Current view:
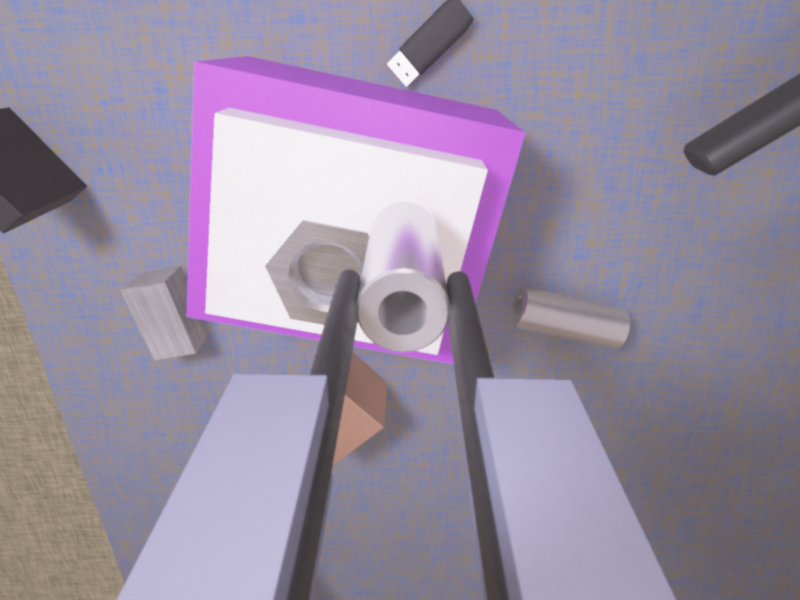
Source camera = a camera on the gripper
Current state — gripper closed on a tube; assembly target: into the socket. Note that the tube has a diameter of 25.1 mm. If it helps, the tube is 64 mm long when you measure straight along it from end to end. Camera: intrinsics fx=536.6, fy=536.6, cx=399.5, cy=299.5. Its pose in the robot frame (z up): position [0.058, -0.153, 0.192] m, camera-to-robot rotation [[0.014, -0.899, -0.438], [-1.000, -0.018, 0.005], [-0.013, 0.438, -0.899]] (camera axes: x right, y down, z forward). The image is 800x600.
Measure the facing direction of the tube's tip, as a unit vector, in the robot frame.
[0.00, 0.00, -1.00]
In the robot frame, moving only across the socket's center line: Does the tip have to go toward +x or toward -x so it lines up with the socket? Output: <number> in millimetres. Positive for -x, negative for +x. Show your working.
Move to the right ≈ -26.3 mm, along [-0.20, -0.98, 0.00]
Move away from the viewer ≈ 29.7 mm, along [-0.98, 0.20, 0.00]
x: -26.3 × -0.2 + 29.7 × -0.98 = -23.8 mm
Answer: 23.8
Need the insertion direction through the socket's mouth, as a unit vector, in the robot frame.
[0.00, 0.00, -1.00]
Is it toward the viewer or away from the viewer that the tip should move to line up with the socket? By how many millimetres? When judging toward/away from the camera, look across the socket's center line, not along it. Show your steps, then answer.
Tip at x=404, y=234, socket at x=327, y=277
Gap along the axis ≈ 13.3 mm
Pushed straight in, it lands at x=404, y=223
Its miss has a component of 68.6 px toward the viewer
Scale that way ≈ 2.31 px/mm
Offset = 68.6 / 2.31 = 29.7 mm
Answer: 29.7 mm away
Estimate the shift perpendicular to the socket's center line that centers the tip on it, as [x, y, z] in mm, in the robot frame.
[-23.9, 31.6, 0.0]
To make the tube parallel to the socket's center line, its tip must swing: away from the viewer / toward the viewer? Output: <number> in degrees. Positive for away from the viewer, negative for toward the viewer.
0
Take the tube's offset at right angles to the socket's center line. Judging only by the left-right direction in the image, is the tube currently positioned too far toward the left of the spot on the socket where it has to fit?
No
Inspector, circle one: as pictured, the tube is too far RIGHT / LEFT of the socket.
Right
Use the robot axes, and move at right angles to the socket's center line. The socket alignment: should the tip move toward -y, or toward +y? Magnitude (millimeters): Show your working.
Move to the right ≈ -26.3 mm, along [-0.20, -0.98, 0.00]
Move away from the viewer ≈ 29.7 mm, along [-0.98, 0.20, 0.00]
y: -26.3 × -0.98 + 29.7 × 0.2 = 31.7 mm
Answer: 31.7 mm +y
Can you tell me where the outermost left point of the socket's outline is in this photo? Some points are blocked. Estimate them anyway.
x=293, y=271
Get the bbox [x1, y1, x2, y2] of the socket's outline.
[293, 246, 360, 307]
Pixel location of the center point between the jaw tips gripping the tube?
x=403, y=291
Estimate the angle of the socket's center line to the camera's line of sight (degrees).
25
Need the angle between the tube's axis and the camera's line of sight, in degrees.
19
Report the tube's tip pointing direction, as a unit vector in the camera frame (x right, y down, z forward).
[0.01, -0.44, 0.90]
